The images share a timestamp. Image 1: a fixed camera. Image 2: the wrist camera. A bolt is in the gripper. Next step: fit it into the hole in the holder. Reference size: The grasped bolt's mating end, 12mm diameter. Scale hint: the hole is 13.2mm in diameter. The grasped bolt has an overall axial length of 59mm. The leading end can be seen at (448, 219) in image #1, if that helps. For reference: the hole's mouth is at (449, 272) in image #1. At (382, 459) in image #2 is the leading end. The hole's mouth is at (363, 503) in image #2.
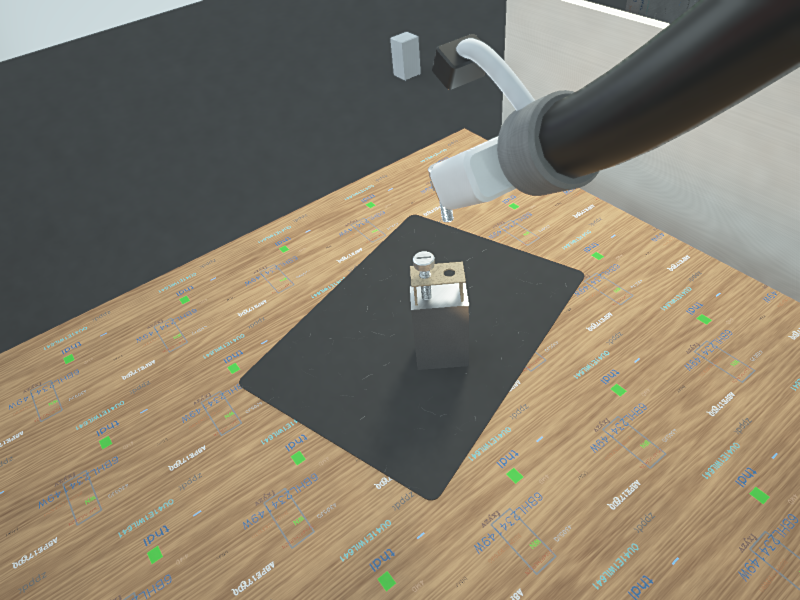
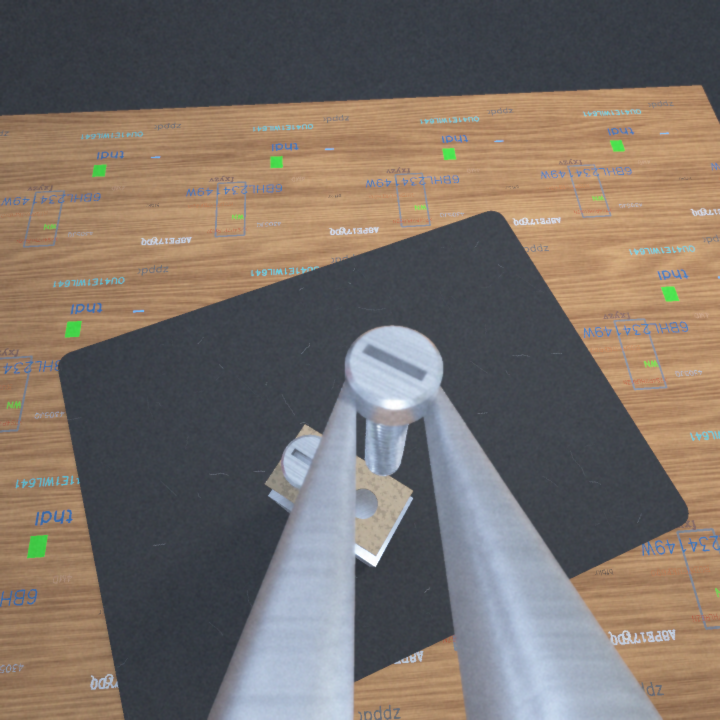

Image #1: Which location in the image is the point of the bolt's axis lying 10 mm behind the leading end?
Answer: (446, 211)
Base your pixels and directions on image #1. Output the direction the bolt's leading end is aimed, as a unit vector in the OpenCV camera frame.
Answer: [0.19, 0.79, 0.58]
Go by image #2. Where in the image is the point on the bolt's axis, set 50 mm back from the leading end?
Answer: (391, 382)
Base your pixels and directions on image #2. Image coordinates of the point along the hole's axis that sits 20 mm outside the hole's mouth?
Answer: (363, 497)
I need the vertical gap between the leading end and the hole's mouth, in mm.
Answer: 65.6 mm
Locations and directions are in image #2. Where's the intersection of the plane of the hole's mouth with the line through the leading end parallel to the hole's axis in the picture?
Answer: (375, 488)
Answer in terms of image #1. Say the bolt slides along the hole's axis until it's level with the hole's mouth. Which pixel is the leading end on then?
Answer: (449, 267)
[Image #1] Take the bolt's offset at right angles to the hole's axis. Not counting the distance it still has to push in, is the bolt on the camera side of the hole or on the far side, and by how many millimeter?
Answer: On the far side, 8.5 mm.
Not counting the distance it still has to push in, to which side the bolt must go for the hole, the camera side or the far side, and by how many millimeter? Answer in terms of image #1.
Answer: To the camera side, 8.5 mm.
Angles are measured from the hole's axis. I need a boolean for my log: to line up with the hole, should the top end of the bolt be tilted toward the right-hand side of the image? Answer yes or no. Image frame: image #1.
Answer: yes
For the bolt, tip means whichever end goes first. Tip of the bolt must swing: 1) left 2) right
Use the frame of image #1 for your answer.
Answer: 1
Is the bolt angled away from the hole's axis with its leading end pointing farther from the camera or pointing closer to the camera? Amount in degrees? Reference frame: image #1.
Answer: Closer, 9°
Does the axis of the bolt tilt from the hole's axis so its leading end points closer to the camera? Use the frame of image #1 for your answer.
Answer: Yes
